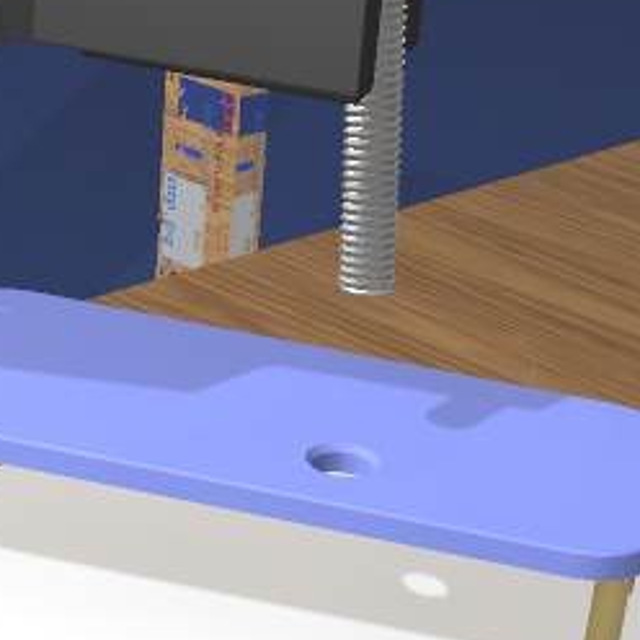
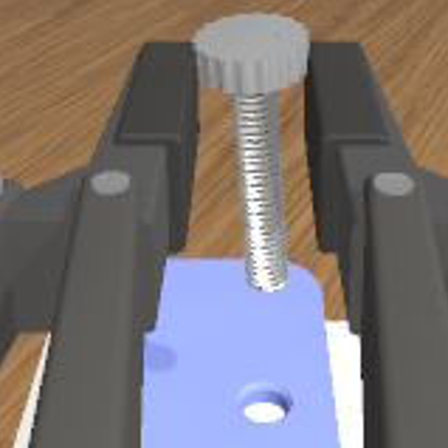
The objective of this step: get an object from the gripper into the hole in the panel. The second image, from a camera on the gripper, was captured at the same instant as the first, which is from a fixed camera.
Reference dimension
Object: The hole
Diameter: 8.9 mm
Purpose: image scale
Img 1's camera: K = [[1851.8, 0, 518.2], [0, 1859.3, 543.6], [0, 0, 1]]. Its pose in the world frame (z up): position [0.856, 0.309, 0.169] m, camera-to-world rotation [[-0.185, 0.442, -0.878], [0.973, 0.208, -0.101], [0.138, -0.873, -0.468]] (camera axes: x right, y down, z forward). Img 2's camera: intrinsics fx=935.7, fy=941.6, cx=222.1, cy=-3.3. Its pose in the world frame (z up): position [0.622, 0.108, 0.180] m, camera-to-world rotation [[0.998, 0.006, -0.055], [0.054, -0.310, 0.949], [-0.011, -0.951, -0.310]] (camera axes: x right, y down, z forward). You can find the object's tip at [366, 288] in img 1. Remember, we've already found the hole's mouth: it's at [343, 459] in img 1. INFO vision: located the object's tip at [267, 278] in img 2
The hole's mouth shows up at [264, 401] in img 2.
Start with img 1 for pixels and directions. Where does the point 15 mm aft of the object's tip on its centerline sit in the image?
[370, 179]

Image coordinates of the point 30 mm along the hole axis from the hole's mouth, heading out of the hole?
[363, 262]

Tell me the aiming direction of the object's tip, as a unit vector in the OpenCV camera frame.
[-0.07, 0.91, 0.41]

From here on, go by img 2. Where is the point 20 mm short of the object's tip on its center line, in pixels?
[260, 186]

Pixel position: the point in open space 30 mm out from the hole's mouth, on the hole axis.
[264, 265]

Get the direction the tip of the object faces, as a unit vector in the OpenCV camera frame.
[0.08, 0.92, 0.38]

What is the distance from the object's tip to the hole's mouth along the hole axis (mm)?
26.6

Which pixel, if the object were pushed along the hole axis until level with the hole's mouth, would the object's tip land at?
[266, 397]

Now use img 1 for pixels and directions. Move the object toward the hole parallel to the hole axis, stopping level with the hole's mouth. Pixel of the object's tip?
[348, 462]

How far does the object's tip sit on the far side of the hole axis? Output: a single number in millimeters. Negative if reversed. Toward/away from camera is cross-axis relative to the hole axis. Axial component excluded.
-0.7

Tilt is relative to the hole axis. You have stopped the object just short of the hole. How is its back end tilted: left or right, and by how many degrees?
Left, 4°

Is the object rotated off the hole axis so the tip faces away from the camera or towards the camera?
towards

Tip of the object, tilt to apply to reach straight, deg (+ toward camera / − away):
-4°
